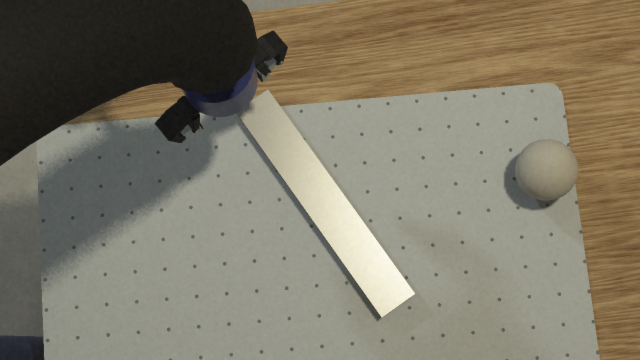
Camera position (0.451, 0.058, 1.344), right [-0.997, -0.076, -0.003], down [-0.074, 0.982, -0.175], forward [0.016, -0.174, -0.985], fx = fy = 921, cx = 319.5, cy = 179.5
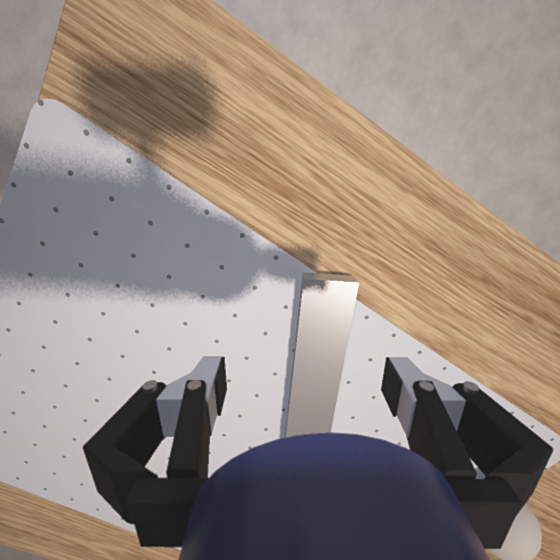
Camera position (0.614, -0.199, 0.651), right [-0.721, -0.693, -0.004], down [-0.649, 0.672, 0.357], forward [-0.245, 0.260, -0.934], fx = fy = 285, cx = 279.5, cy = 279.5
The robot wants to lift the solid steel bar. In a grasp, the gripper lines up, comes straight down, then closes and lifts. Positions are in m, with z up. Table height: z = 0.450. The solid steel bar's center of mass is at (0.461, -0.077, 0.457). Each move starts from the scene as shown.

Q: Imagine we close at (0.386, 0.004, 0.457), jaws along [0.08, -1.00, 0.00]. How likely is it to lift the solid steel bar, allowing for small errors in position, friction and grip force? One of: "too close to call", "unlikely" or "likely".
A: unlikely

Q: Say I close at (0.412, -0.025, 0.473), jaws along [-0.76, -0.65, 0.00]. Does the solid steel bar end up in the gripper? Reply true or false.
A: false
